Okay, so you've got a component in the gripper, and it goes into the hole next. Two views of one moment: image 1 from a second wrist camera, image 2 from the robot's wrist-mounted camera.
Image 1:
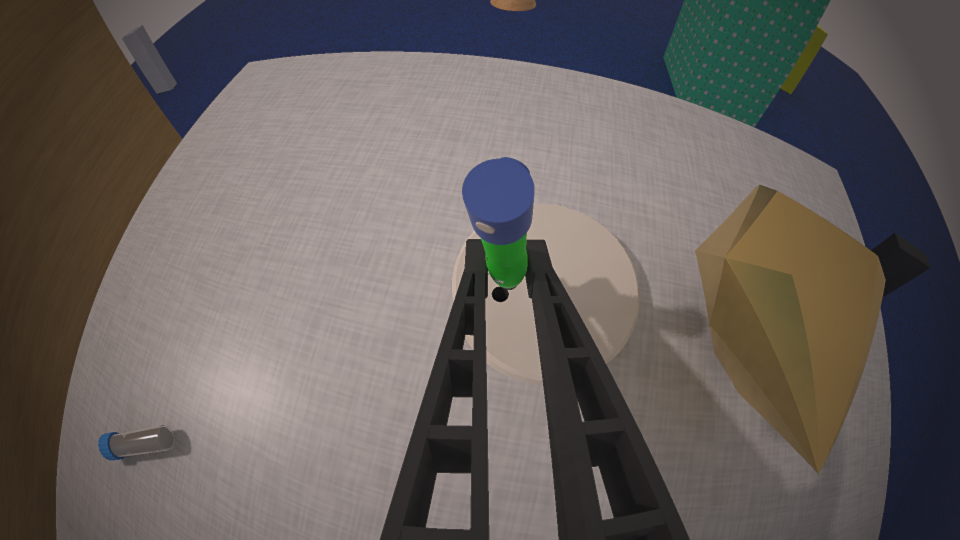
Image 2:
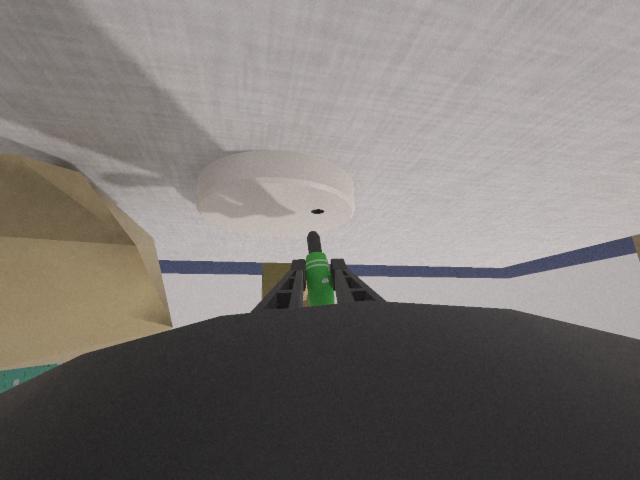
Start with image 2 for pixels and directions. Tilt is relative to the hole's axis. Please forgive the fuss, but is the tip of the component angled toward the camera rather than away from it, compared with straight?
No

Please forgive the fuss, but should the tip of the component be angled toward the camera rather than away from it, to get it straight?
Yes

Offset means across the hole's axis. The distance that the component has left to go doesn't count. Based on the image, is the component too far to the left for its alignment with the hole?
Yes

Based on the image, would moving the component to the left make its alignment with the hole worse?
Yes

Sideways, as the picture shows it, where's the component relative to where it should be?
Too far left

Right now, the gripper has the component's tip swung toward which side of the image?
Left

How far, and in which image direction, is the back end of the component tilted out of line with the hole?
6° to the right
